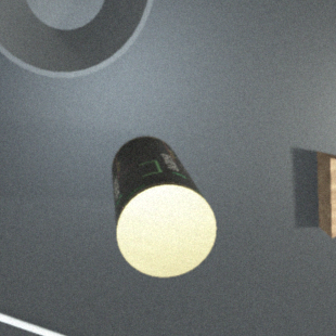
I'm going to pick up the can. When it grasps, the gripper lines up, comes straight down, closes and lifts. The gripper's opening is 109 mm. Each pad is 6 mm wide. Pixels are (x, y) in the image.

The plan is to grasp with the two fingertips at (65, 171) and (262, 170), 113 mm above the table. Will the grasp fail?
Yes.
